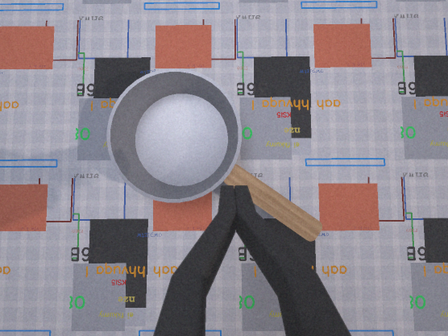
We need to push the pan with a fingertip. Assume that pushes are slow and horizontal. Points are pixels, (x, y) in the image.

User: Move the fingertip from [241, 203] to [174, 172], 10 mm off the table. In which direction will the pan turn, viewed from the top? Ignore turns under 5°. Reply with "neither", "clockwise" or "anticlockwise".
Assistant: clockwise
